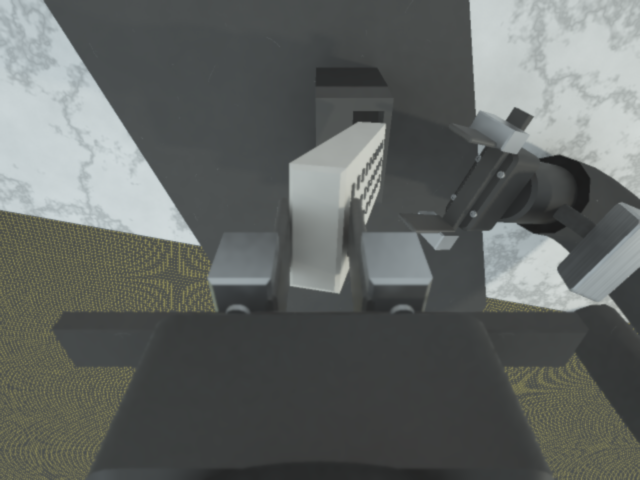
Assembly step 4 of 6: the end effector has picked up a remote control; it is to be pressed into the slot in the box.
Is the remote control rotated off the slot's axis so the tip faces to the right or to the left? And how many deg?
9° right
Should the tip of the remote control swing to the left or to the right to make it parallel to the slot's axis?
left
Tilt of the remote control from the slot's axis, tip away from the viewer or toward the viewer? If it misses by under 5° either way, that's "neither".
away
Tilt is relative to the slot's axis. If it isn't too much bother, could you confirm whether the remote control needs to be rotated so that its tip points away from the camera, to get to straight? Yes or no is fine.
No
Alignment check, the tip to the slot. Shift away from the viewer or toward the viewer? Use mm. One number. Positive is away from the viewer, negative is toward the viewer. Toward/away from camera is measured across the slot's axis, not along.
0.1
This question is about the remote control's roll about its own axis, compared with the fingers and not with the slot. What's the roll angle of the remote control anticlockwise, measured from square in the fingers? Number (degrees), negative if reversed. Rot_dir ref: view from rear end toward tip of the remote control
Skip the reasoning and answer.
-2
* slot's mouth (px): [366, 143]
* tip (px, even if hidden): [369, 155]
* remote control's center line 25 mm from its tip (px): [364, 163]
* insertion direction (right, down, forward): [0.00, -0.60, 0.80]
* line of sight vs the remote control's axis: 12°
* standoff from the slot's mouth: 20.6 mm
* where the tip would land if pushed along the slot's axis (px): [366, 143]
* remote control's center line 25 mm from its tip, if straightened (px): [374, 173]
